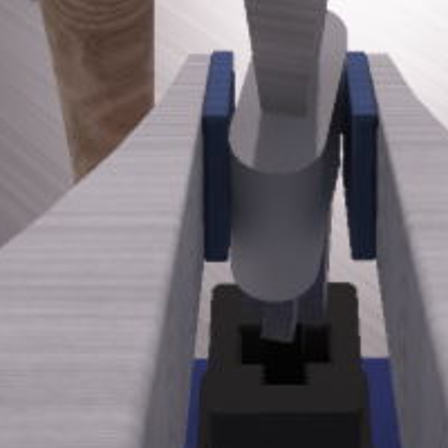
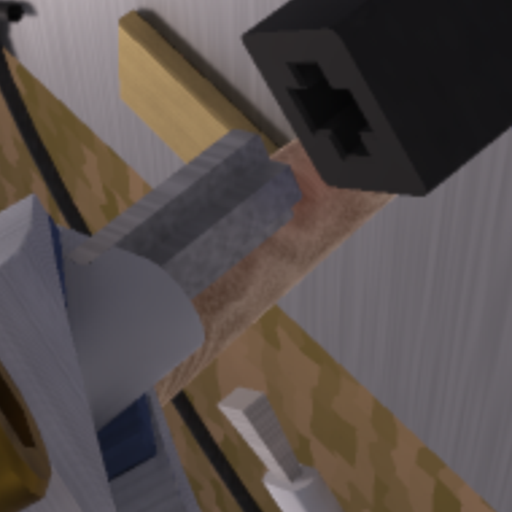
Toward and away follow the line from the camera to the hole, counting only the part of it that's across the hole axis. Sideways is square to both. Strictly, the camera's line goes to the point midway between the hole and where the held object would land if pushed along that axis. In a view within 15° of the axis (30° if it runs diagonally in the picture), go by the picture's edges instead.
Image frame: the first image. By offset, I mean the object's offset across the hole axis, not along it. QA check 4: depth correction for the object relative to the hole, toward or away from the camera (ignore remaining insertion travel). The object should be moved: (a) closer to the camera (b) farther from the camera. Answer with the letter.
b

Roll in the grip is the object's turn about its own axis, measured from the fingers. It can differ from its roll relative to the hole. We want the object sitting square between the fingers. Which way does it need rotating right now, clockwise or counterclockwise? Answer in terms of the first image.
It needs rotating counterclockwise, by 11°.

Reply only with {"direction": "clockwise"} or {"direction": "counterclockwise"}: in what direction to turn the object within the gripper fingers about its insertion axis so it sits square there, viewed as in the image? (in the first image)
{"direction": "counterclockwise"}

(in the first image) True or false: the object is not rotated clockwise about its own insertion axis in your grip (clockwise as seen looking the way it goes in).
False

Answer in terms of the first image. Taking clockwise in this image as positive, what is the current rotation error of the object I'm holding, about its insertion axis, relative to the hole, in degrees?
+11°

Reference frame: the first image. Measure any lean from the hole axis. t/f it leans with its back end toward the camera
true
